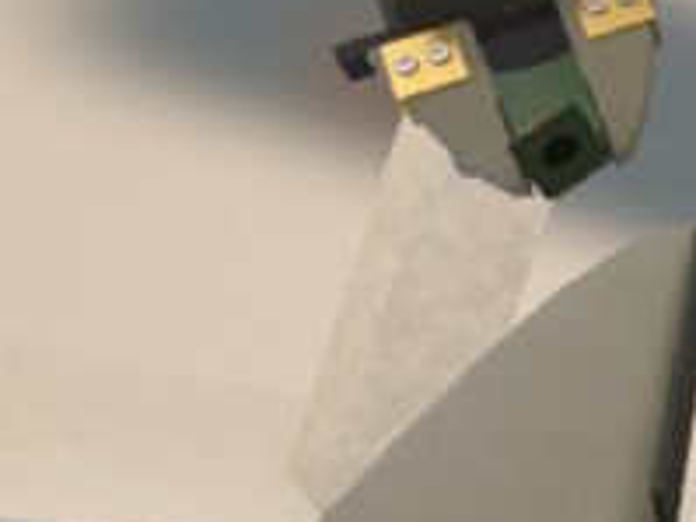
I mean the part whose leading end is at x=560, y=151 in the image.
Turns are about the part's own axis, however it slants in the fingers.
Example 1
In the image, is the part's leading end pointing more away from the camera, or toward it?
toward
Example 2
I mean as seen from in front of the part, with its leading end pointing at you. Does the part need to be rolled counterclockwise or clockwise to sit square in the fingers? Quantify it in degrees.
clockwise, 16 degrees
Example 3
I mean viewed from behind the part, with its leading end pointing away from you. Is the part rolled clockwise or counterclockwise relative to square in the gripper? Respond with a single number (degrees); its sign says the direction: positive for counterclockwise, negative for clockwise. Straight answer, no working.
-16
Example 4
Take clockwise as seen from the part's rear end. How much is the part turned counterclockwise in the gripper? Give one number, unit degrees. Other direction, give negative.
-16
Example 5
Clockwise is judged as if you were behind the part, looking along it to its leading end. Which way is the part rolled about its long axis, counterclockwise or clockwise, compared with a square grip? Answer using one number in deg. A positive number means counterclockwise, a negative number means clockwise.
-16
